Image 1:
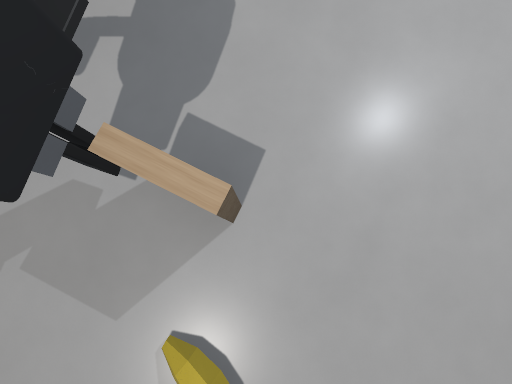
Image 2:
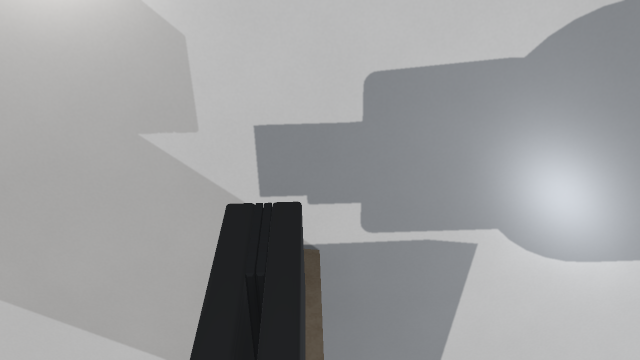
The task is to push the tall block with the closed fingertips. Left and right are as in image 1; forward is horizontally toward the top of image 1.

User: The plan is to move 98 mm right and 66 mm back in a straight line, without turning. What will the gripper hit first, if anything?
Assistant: The tall block
